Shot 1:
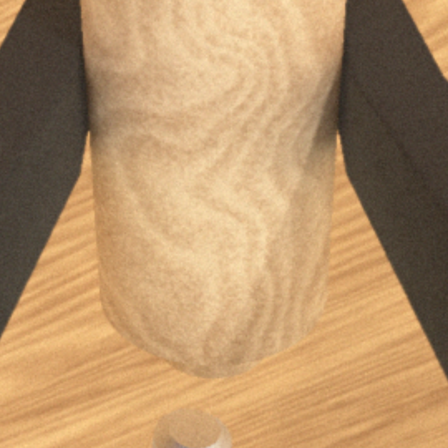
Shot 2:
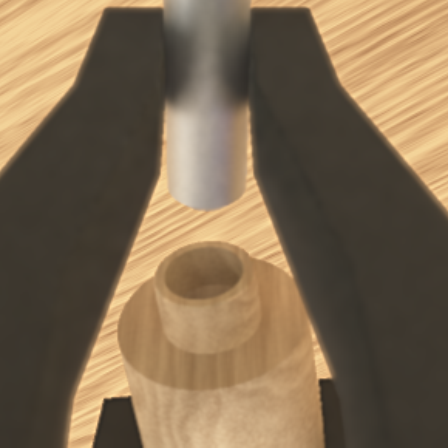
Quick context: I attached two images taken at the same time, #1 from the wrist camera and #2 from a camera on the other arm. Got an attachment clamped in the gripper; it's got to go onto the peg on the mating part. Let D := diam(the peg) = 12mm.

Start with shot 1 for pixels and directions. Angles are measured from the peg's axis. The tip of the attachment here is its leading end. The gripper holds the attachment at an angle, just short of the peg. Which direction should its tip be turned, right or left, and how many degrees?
Left, 8 degrees
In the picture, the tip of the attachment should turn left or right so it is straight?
left
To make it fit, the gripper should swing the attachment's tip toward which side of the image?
Left
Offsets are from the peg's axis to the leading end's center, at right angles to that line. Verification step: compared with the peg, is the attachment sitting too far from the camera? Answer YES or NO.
YES
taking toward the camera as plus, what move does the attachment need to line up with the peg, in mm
+1.5 mm
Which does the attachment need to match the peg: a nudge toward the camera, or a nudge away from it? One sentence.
It needs a nudge toward the camera.
